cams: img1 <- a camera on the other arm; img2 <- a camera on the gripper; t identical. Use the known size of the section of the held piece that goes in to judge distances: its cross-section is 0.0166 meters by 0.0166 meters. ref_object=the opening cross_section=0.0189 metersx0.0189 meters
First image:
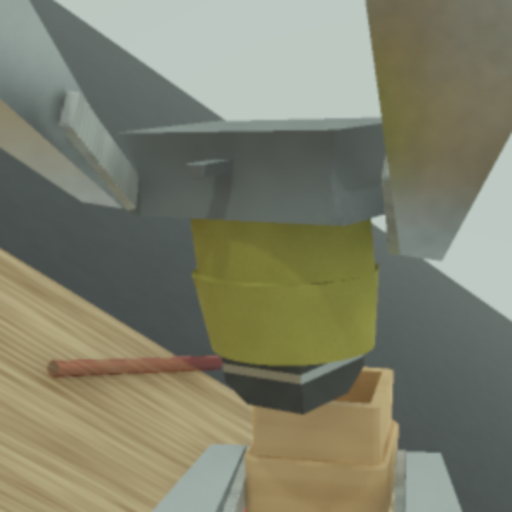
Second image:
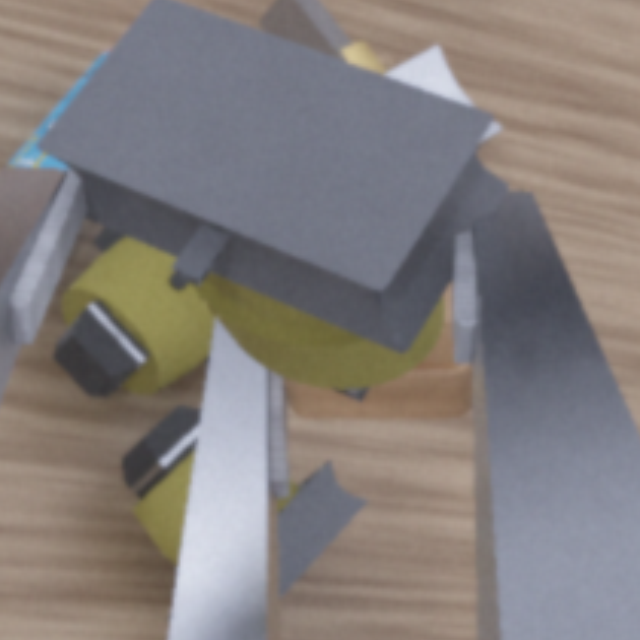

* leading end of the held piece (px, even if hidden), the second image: x=346, y=340

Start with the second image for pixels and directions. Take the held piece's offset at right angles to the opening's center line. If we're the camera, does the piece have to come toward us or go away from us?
away from us

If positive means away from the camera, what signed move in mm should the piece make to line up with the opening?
+14 mm
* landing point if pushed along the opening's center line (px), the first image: x=298, y=409
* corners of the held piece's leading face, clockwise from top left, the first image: x=247, y=404, x=293, y=383, x=348, y=392, x=303, y=414
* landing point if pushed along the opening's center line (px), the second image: x=347, y=347

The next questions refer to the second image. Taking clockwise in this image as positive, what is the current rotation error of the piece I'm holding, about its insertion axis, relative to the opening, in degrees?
+29°

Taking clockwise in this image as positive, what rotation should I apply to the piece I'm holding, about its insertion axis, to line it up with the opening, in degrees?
-29°
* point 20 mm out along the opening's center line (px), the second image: x=357, y=159

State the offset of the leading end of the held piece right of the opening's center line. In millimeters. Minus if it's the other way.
-5

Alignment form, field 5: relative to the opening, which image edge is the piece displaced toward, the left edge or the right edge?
Left edge

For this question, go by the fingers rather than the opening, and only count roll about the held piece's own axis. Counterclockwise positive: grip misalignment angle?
-28°

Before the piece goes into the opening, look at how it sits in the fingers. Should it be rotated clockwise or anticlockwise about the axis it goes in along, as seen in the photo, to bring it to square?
It should be rotated anticlockwise.
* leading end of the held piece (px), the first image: x=298, y=398
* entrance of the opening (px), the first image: x=326, y=383
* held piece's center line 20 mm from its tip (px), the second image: x=311, y=255
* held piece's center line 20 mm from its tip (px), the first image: x=285, y=282

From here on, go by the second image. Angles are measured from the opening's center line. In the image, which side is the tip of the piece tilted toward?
Right

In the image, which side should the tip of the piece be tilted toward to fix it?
Left
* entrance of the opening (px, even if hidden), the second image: x=371, y=248
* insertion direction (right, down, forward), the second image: [0.03, 0.57, 0.82]
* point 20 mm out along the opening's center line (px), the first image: x=327, y=275
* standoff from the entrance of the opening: 2 mm
